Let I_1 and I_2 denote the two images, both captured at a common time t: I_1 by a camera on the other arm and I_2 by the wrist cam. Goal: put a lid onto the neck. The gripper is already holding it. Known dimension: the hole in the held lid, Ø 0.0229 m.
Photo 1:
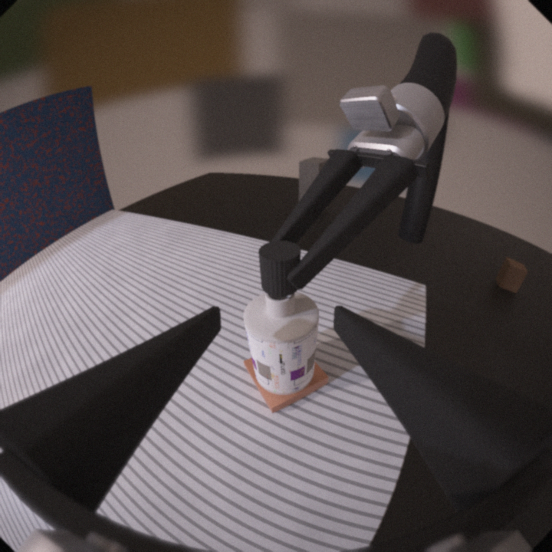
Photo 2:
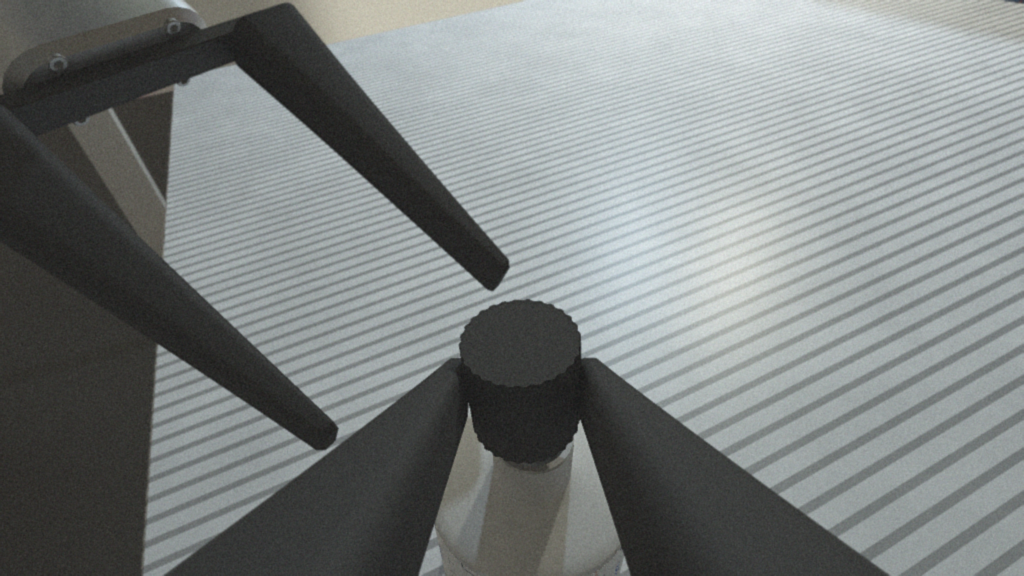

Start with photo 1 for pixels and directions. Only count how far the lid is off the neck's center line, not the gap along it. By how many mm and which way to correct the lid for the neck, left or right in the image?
0.9 mm left
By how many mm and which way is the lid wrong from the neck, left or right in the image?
0.9 mm right
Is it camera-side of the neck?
Yes.
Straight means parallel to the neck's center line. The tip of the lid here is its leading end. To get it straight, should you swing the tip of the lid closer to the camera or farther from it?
closer
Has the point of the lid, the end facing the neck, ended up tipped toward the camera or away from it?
Away from it
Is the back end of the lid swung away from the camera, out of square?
No
